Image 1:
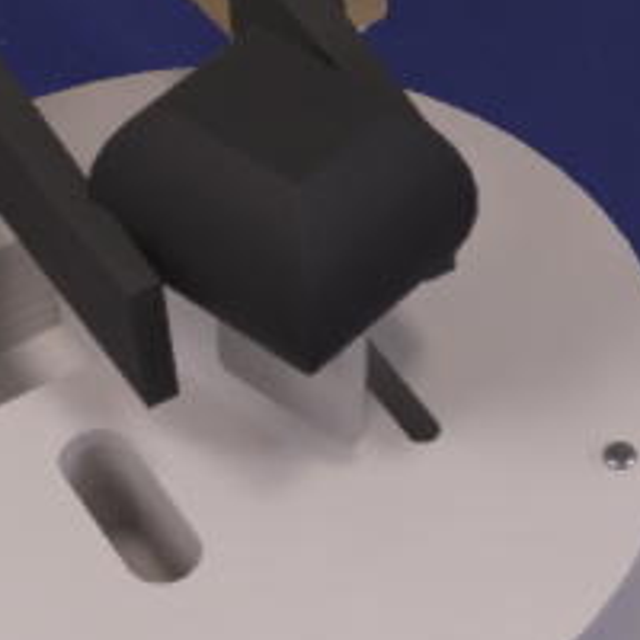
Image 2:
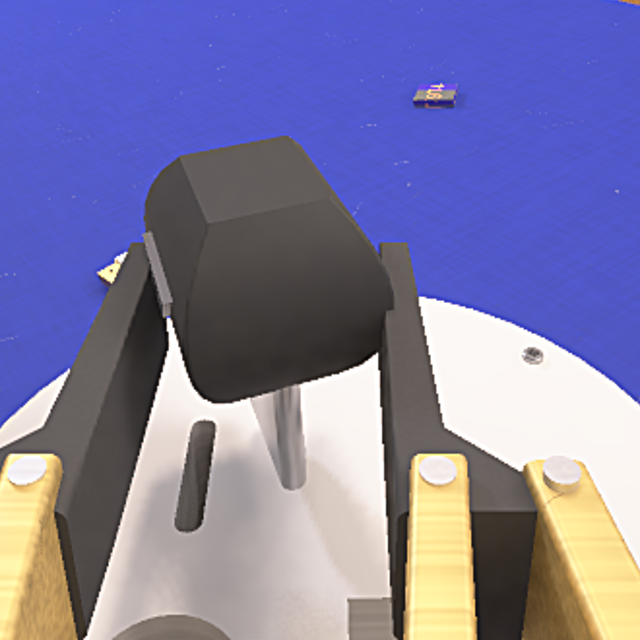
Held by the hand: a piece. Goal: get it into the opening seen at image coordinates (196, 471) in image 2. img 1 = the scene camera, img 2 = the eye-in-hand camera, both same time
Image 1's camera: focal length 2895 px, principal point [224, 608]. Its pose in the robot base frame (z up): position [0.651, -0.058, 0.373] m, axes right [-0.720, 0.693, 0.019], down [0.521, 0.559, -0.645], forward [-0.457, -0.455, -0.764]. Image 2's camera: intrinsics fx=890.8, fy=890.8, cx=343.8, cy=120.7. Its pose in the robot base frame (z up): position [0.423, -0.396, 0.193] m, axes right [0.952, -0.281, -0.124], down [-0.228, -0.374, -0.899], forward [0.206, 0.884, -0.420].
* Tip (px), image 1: [292, 397]
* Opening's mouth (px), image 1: [383, 381]
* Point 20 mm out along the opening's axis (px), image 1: [377, 290]
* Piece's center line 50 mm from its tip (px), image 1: [279, 148]
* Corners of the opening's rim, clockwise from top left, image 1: [322, 331], [351, 316], [446, 432], [416, 447]
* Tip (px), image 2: [277, 438]
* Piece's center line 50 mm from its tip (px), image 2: [255, 217]
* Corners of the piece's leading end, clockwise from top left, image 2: [248, 398], [270, 392], [308, 484], [284, 492]
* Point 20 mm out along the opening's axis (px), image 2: [189, 392]
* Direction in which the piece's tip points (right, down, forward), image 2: [0.04, 0.91, 0.42]
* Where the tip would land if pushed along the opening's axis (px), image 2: [278, 466]
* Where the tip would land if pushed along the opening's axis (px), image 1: [295, 429]
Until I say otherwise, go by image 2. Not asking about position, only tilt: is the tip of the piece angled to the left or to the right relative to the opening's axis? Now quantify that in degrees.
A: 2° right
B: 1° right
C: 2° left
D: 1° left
A
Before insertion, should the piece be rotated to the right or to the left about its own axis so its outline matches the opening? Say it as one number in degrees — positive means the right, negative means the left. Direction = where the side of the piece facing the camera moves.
-18
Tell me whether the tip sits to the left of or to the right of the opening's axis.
Right
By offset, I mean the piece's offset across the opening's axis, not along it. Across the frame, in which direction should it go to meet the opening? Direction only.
left
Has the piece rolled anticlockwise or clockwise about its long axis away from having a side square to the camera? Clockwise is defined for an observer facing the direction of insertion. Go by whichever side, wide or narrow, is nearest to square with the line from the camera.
Anticlockwise
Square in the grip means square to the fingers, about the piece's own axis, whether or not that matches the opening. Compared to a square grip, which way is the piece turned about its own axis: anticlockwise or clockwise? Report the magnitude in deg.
Anticlockwise, 20°
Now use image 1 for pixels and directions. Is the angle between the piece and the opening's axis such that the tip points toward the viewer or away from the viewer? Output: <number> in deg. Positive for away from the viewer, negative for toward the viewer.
-1
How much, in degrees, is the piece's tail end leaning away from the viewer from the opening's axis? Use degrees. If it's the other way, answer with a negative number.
+1
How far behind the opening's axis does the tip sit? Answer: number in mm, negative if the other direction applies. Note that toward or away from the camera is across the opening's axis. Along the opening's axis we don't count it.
-7.9
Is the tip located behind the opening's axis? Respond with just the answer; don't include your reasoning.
No
